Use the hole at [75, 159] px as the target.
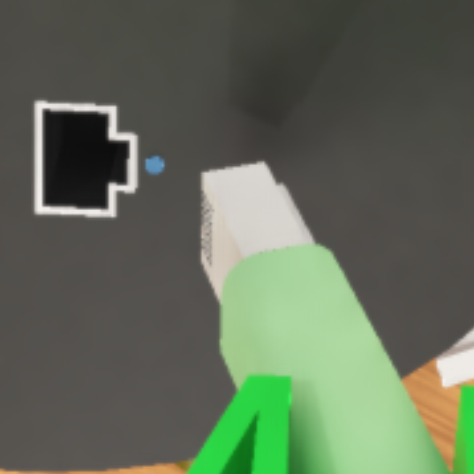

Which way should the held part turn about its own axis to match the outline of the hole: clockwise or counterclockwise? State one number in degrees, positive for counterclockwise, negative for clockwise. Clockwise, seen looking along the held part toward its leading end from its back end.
-1.6

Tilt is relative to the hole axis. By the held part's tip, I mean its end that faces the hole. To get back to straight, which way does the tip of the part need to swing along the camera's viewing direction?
Away from the camera

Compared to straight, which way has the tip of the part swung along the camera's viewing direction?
Toward the camera

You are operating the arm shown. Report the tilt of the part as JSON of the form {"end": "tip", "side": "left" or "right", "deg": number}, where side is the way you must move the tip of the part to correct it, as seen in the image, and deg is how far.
{"end": "tip", "side": "right", "deg": 21.2}

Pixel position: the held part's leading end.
(231, 210)

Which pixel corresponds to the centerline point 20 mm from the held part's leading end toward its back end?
(292, 336)

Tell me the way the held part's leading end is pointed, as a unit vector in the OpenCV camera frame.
[-0.35, -0.51, 0.79]

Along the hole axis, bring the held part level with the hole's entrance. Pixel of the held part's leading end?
(236, 165)
